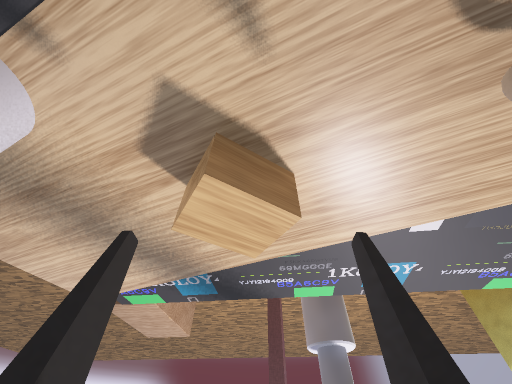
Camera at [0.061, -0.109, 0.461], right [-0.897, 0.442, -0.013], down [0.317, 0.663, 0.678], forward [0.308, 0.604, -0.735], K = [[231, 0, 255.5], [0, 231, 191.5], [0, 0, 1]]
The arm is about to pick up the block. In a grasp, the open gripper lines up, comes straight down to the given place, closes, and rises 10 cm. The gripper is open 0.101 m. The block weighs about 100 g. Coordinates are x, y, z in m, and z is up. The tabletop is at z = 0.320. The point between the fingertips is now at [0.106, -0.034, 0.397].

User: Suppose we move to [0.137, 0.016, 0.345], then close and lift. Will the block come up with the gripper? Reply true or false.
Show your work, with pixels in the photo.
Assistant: Open fingertips: [178, 227] and [305, 228]
Their height above the table: 0.025 m
Way in: clear.
The fingers overlap it by 0.020 m from their tips.
They meet a corner or a slope.
That's too steep for friction to hold.
Answer: false

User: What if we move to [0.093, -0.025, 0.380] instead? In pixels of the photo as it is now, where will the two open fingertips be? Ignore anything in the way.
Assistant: [178, 213] and [373, 214]

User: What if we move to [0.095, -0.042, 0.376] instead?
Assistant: [156, 185] and [361, 186]
